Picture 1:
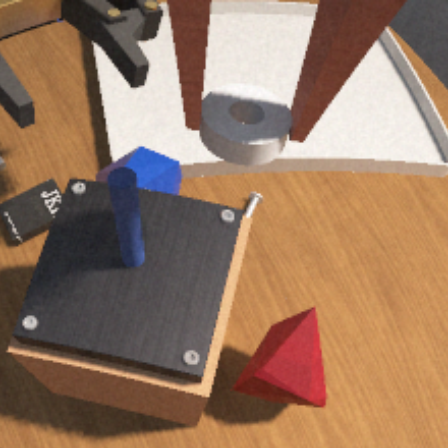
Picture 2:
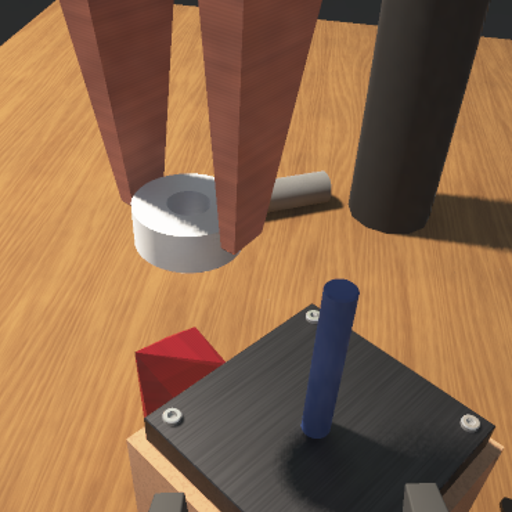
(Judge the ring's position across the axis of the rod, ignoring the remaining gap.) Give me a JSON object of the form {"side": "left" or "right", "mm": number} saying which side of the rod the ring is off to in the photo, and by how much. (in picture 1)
{"side": "right", "mm": 31.9}
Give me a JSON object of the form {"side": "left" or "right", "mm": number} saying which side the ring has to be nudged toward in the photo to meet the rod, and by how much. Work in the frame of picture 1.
{"side": "left", "mm": 31.9}
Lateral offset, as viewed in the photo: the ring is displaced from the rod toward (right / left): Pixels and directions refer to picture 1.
Right
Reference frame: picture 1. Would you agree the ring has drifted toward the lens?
No
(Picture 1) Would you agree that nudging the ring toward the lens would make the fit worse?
No
